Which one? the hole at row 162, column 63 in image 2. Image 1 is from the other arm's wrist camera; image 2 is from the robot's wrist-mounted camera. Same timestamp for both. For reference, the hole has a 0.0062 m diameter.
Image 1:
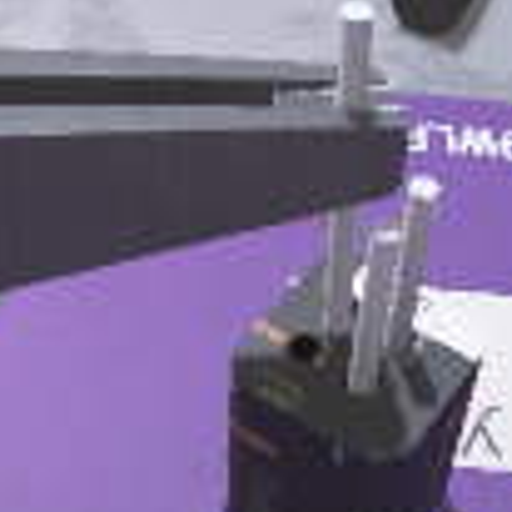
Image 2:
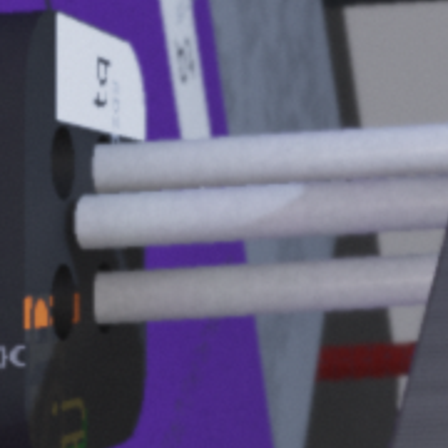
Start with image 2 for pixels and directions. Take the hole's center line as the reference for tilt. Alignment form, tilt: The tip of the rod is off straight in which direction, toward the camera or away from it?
The tip is off straight by 2° away from the camera.

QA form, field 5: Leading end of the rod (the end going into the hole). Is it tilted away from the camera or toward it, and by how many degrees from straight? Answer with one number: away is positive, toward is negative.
2°

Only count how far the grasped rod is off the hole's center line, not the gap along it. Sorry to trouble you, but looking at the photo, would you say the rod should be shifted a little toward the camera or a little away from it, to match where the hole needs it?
toward

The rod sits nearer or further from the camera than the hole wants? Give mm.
Further, 1.9 mm.
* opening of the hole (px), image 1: (340, 305)
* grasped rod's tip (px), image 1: (336, 325)
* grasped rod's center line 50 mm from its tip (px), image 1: (352, 83)
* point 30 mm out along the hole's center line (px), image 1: (357, 174)
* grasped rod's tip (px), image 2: (85, 222)
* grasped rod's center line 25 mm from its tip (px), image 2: (379, 205)
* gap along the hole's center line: 0.11 cm
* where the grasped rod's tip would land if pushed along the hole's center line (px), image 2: (71, 223)
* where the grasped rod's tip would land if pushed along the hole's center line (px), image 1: (336, 329)

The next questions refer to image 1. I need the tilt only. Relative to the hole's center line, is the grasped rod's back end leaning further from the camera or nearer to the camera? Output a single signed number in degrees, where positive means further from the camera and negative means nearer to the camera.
1
